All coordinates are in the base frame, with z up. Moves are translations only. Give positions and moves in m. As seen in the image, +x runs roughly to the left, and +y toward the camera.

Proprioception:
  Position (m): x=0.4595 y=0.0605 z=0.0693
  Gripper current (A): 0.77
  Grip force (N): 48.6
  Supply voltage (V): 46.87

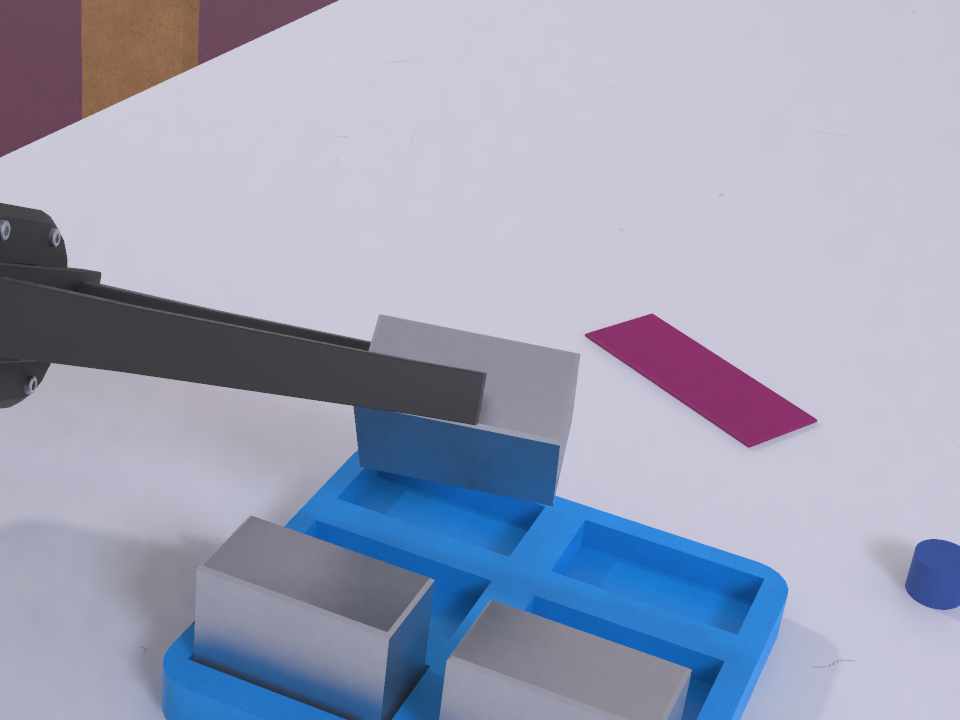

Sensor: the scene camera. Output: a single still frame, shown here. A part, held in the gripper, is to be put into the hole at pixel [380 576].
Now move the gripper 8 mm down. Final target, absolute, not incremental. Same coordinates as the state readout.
x=0.4595 y=0.0605 z=0.0613
